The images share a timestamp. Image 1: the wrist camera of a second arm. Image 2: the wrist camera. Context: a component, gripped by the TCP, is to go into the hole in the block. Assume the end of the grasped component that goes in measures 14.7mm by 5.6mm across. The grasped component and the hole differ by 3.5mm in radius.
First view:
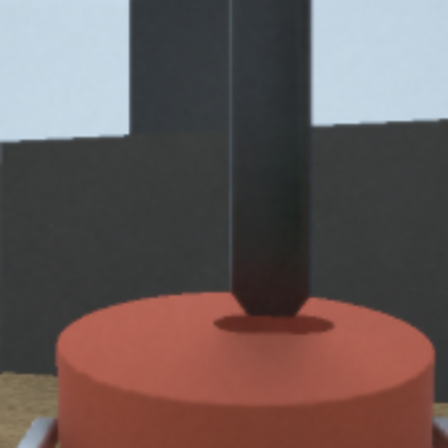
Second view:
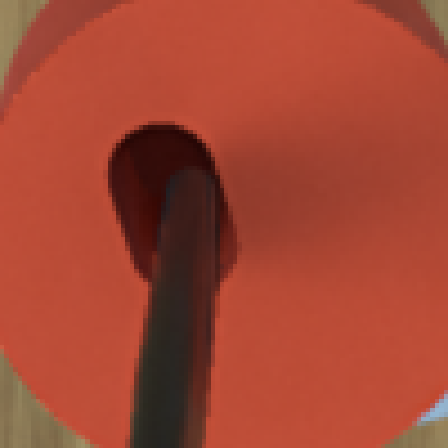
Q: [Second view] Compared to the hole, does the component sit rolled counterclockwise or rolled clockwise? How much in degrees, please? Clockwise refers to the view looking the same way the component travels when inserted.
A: Clockwise, 14 degrees
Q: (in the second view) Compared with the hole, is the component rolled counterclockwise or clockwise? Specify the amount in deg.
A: Clockwise, 14 degrees
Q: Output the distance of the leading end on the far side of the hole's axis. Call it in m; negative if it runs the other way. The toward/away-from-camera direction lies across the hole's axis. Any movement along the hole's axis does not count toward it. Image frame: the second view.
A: 0.0001
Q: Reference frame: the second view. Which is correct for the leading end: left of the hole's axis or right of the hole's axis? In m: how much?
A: Right, 0.0025 m
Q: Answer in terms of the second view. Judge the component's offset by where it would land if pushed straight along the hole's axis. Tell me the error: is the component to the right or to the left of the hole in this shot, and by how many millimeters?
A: To the right, 2.5 millimeters
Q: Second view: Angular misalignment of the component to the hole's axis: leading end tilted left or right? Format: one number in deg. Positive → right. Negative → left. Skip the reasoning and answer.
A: 4
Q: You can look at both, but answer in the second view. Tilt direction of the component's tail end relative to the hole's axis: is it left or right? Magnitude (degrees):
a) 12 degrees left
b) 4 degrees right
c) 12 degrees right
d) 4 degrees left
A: d
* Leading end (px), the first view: (270, 314)
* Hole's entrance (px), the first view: (273, 323)
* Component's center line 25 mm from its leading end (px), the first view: (270, 174)
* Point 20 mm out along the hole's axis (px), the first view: (274, 214)
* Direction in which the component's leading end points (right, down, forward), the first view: [0.00, 1.00, 0.02]
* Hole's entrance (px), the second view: (173, 211)
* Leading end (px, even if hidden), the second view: (195, 217)
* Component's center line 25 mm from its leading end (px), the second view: (184, 300)
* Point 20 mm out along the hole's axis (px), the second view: (174, 271)
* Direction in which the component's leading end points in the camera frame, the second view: [0.03, -0.35, 0.94]
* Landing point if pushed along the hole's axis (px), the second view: (195, 211)
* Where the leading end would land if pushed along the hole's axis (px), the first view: (270, 327)
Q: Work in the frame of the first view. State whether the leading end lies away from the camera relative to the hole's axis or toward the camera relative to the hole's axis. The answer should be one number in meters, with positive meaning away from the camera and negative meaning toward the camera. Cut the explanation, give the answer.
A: -0.0025
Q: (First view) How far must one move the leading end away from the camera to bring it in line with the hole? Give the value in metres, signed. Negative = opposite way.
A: 0.0025
